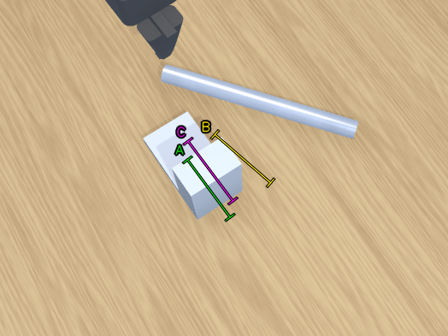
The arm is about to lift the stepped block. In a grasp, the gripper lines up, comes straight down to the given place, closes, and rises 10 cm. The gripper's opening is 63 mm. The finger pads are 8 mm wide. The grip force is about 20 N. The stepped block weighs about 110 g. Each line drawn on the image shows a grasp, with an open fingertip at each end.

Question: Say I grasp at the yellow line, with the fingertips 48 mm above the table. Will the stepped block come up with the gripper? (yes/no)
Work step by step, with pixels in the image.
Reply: Open fingertips: (214, 134) and (270, 182)
Way in: clear.
The fingers overlap it by 18 mm from their tips.
They meet a corner or a slope.
That's too steep for friction to hold.
Answer: no
